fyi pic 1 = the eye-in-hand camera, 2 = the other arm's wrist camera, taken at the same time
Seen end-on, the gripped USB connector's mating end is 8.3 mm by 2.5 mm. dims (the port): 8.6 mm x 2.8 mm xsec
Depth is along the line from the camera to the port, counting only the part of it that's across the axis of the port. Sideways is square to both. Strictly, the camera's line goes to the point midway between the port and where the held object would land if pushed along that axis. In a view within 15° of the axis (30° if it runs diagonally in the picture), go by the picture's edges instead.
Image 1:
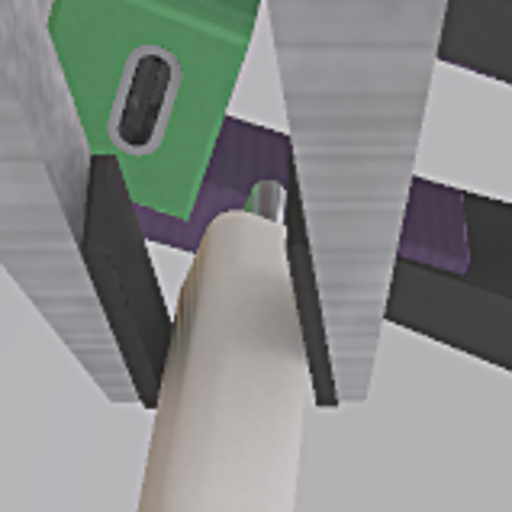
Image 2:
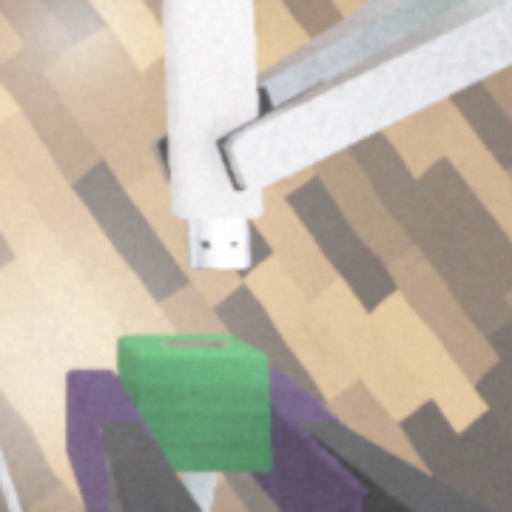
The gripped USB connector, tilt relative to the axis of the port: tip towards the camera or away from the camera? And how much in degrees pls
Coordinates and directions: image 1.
2° towards

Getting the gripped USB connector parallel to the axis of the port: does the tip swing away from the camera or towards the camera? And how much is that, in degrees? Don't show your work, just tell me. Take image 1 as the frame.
2° away

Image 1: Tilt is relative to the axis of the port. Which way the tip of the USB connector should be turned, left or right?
It should be turned to the right.

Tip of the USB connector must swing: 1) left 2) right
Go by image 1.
2

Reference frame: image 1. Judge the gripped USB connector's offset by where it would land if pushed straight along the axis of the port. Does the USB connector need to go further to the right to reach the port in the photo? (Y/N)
N

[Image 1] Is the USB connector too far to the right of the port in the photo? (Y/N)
Y

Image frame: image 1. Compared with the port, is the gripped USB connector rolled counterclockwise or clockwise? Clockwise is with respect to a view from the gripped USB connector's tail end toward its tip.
clockwise

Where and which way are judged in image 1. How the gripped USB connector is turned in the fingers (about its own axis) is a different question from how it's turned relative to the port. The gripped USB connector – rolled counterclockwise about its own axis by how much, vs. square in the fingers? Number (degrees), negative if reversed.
-26

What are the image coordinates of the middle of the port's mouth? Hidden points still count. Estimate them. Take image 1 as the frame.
(144, 101)

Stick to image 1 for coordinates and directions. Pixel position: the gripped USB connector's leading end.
(255, 221)

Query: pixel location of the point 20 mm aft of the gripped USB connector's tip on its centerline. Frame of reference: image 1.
(231, 387)

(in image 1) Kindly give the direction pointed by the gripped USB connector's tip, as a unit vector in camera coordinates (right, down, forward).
[-0.04, -0.71, 0.70]

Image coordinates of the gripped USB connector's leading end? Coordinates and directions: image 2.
(218, 268)

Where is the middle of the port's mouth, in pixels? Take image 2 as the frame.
(195, 344)

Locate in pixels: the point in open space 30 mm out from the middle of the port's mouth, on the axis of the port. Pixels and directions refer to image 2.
(189, 138)

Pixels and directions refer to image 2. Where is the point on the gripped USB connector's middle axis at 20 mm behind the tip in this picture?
(211, 120)

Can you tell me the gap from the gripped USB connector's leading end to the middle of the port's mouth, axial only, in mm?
12

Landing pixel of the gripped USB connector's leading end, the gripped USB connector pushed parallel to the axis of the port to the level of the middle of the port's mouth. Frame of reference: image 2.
(221, 358)

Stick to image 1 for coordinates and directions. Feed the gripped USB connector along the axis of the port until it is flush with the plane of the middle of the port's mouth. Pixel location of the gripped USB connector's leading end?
(272, 142)
